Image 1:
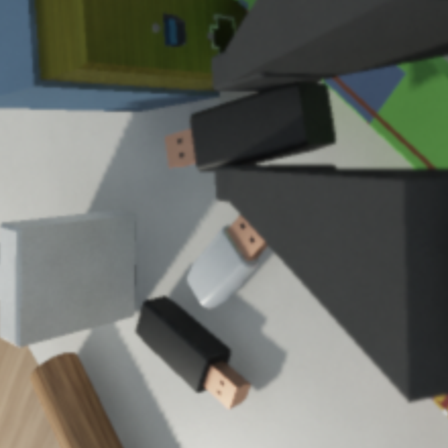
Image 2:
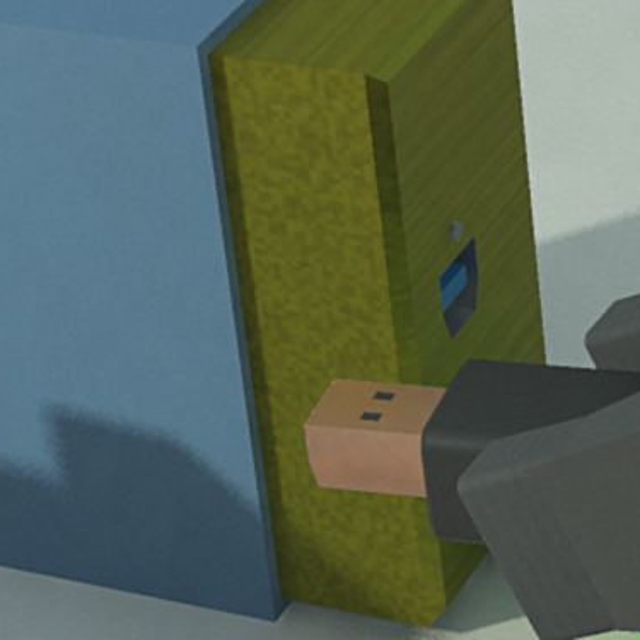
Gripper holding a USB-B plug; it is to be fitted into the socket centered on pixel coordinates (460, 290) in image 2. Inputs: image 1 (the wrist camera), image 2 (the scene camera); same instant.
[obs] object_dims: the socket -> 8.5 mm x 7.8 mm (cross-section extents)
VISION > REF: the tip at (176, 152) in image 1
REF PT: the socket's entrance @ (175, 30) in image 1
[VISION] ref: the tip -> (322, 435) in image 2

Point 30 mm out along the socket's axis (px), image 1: (262, 4)
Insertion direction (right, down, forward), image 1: [-0.74, 0.07, 0.66]
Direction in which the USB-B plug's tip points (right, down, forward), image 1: [-0.72, 0.17, 0.67]
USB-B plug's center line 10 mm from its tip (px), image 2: (427, 445)
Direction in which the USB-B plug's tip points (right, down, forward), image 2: [-0.91, -0.04, 0.40]
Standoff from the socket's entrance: 0.6 mm
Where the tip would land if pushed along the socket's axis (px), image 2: (316, 434)
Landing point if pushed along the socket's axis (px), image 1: (175, 152)

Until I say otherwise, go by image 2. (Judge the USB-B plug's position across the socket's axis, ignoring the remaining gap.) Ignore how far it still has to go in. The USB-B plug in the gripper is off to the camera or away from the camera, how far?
To the camera, 27.9 mm.

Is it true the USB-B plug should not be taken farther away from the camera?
No

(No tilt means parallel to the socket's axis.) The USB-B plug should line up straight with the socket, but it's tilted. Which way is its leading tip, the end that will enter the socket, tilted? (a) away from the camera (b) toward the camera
b

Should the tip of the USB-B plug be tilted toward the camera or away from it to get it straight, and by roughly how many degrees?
Away from the camera, 4°

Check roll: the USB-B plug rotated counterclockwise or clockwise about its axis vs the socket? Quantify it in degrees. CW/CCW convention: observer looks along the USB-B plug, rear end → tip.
Clockwise, 1°

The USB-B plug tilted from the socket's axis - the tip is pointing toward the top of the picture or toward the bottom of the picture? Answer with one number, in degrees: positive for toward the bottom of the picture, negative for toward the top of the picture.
+4

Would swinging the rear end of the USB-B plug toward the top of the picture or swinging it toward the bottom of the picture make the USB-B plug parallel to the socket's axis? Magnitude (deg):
Down, 4°

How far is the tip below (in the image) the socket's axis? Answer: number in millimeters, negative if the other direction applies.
+15.5
